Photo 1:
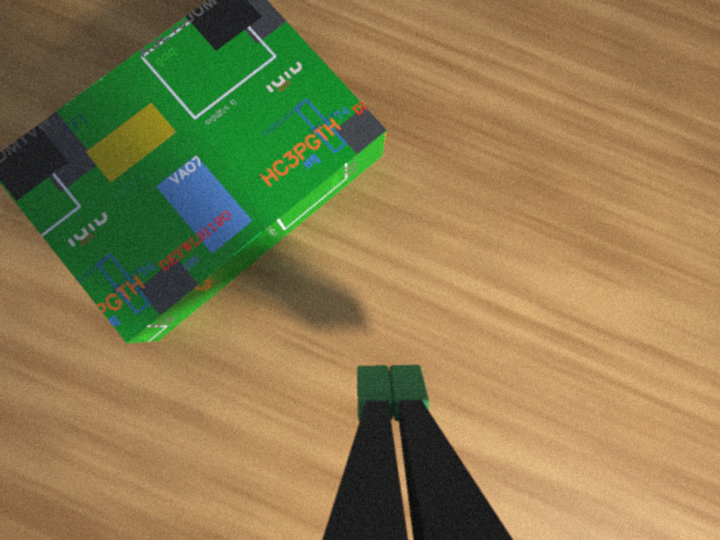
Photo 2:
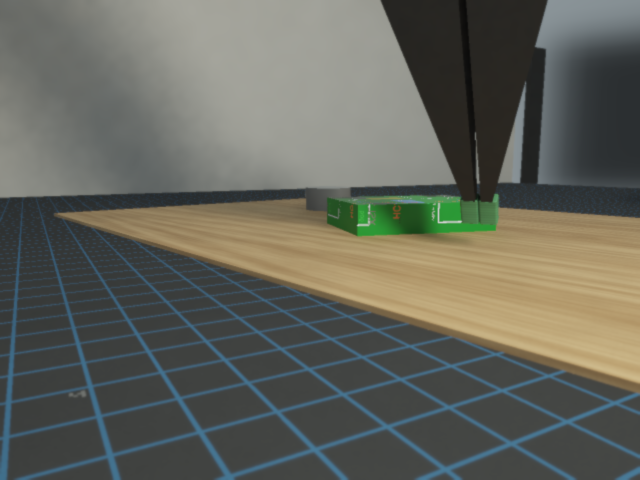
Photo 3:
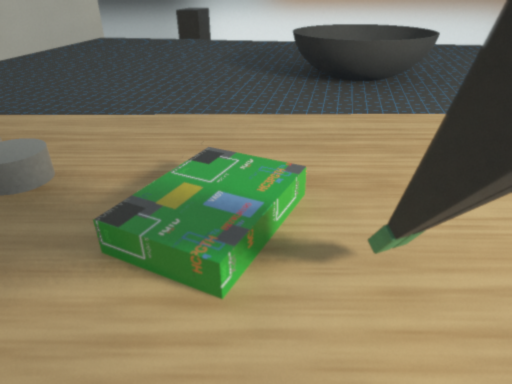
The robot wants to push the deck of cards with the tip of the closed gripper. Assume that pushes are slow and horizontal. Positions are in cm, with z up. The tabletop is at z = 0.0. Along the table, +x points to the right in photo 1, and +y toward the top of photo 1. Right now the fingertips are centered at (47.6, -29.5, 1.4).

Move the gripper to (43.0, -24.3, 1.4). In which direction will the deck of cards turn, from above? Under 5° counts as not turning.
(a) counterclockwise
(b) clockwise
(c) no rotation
c

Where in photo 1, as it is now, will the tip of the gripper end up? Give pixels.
(234, 193)

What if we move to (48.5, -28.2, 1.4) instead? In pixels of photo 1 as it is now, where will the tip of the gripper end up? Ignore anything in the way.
(420, 325)
